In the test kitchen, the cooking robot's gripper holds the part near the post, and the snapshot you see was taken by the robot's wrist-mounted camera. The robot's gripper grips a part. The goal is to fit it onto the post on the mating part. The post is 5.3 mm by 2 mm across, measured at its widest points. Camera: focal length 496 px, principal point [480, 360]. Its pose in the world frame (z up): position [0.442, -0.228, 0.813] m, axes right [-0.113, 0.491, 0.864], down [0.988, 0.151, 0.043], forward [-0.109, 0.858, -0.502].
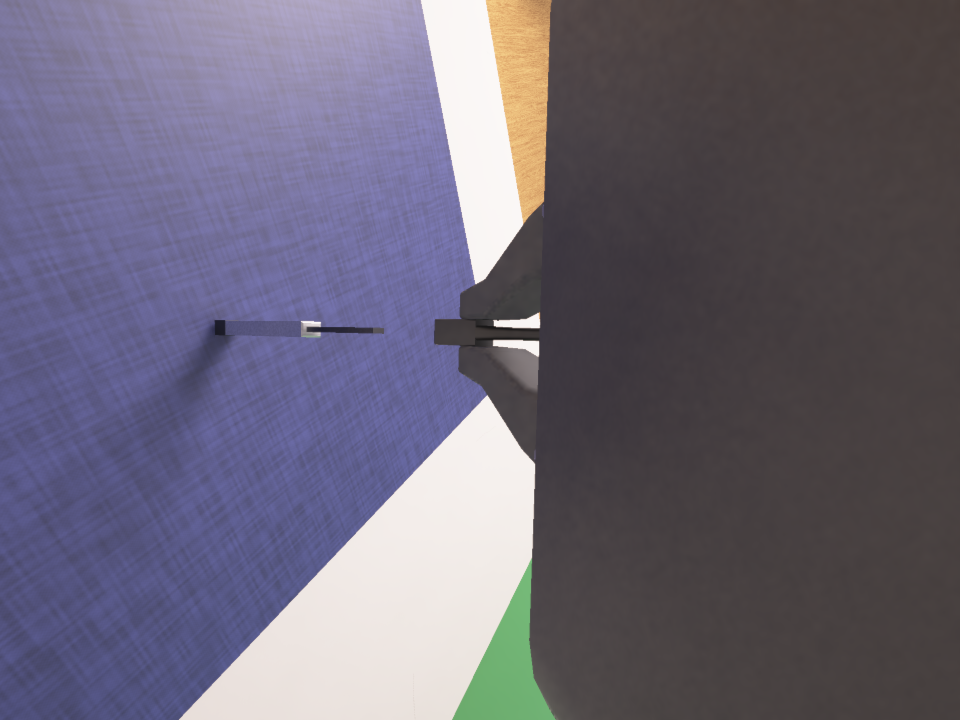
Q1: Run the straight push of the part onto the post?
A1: Yes. It's lined up and straight, so guide it straight on.
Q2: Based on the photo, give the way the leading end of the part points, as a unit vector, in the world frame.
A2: [-0.01, 0.00, -1.00]
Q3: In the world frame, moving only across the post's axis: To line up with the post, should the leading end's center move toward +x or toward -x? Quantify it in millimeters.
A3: -x, 0.1 mm
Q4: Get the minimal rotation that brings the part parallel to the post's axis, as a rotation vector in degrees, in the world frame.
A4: [0, 0, 0]
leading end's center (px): [444, 332]
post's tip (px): [378, 330]
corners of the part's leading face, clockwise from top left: [433, 318], [454, 320], [453, 344], [433, 344]
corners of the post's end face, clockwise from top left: [373, 327], [383, 327], [383, 333], [373, 333]
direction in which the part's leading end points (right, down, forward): [-0.86, -0.05, 0.50]
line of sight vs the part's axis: 56°
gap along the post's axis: 26.5 mm
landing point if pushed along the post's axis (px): [378, 330]
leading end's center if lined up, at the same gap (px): [444, 331]
